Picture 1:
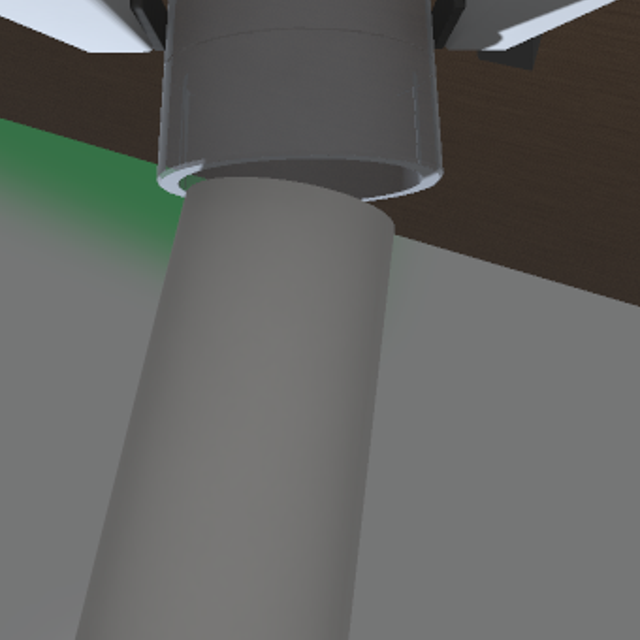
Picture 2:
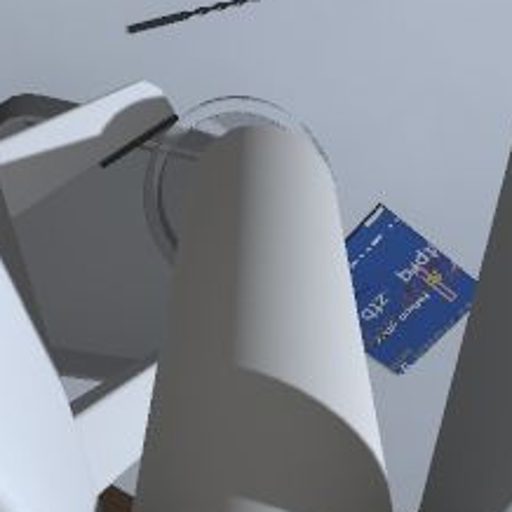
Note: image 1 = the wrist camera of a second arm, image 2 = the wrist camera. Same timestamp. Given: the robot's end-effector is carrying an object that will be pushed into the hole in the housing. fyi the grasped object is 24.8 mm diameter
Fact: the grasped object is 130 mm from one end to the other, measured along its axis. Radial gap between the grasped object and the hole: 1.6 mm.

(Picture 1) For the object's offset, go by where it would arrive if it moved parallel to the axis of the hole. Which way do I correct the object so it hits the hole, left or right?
right
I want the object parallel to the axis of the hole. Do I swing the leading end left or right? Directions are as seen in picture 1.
left
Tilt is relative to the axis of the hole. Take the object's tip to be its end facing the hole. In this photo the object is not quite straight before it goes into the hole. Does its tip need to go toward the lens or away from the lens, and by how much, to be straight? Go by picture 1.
Toward the lens, 7.7°
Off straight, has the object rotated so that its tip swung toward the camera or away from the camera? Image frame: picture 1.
Away from the camera
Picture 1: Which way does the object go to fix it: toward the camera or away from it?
Toward the camera, 3 mm.
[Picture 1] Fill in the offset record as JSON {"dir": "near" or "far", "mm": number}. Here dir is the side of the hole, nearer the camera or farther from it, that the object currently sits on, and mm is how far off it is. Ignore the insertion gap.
{"dir": "far", "mm": 3}
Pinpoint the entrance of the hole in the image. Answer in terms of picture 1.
(301, 184)
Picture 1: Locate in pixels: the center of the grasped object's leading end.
(289, 214)
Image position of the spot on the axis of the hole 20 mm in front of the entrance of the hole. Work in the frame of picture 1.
(302, 375)
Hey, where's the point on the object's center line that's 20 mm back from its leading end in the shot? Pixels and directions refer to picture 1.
(256, 402)
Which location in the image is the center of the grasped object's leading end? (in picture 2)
(261, 200)
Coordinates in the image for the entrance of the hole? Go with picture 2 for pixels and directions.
(240, 201)
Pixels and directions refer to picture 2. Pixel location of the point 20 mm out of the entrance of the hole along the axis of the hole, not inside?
(241, 215)
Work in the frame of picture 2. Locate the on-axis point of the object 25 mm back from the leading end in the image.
(262, 256)
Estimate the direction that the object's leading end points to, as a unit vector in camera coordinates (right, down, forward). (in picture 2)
[-0.07, -0.57, 0.82]
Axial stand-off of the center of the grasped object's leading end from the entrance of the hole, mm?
3 mm
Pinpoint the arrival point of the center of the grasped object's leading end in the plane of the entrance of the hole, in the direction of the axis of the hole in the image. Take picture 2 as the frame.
(261, 198)
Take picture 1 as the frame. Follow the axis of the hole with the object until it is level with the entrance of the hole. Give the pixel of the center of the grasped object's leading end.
(289, 189)
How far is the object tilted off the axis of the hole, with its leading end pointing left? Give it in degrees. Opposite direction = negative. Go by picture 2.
-1.5
